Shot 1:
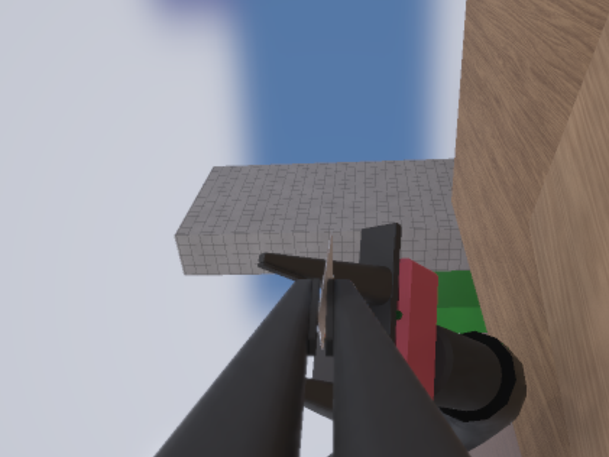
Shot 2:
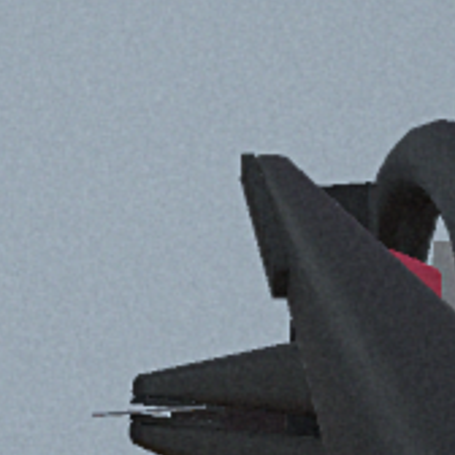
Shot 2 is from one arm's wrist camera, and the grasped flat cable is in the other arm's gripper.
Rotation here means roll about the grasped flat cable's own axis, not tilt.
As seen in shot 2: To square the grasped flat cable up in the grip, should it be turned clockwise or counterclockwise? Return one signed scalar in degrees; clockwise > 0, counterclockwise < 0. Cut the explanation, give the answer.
9
